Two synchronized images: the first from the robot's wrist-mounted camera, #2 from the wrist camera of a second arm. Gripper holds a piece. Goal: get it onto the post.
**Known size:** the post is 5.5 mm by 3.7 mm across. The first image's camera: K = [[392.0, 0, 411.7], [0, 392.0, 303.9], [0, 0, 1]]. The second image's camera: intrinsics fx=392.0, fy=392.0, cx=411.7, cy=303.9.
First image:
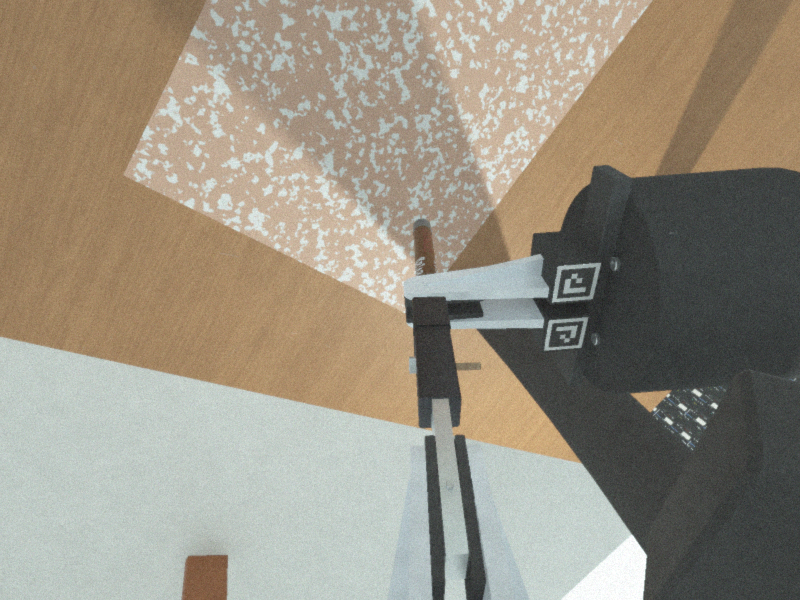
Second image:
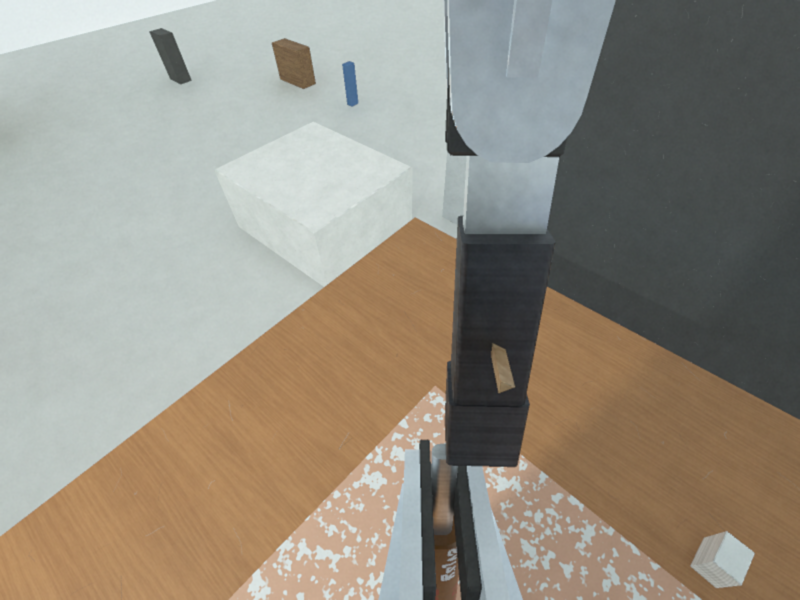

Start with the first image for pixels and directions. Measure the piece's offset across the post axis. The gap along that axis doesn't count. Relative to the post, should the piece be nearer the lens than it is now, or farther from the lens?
Farther
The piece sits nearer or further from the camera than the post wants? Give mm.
Nearer, 7 mm.
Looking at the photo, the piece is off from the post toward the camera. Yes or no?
Yes
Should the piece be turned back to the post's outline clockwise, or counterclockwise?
counterclockwise
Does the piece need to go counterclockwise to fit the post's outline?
Yes
